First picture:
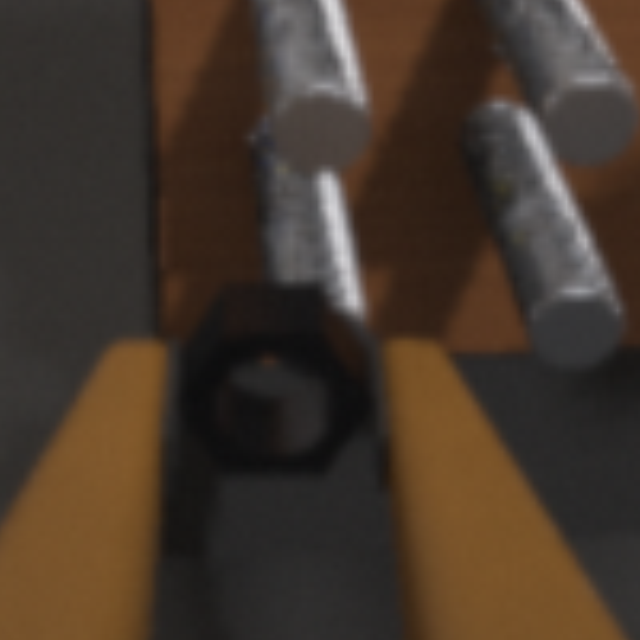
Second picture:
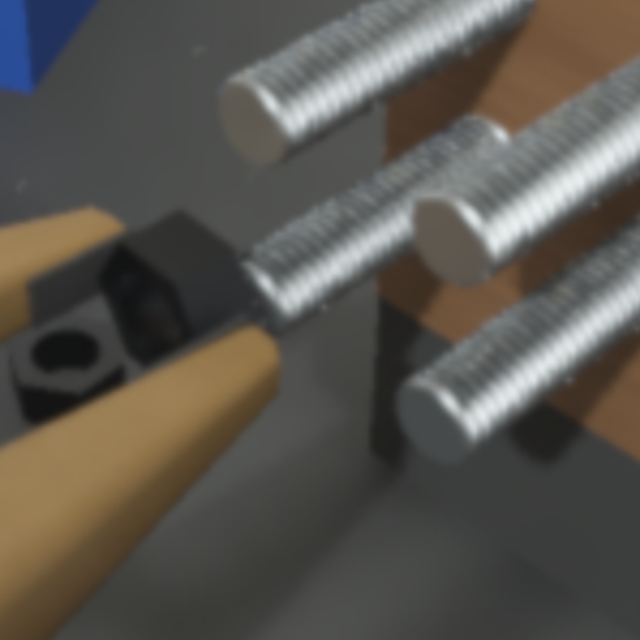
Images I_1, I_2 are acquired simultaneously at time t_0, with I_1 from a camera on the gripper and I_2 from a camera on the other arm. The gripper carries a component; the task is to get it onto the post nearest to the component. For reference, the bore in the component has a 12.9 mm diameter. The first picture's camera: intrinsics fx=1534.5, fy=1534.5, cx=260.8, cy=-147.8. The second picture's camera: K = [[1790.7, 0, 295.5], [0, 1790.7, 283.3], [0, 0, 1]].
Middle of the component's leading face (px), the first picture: [273, 349]
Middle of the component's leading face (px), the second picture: [211, 286]
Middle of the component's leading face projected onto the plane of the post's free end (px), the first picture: [273, 342]
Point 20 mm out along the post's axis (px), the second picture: [132, 377]

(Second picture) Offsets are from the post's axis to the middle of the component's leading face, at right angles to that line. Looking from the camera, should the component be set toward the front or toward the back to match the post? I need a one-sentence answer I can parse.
It should be set toward the front.
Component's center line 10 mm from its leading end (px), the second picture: [150, 319]
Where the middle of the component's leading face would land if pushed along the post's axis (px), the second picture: [219, 281]
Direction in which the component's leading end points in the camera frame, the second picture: [0.74, -0.42, 0.52]
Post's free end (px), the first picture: [319, 342]
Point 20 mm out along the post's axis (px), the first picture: [337, 459]
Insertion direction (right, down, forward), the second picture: [0.70, -0.45, 0.55]
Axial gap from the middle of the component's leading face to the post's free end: 1 mm

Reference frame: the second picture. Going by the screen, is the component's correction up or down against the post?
The correction is down on the screen.

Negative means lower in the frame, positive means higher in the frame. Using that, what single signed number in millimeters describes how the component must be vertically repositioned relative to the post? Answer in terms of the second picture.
-4 mm
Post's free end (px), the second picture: [249, 303]
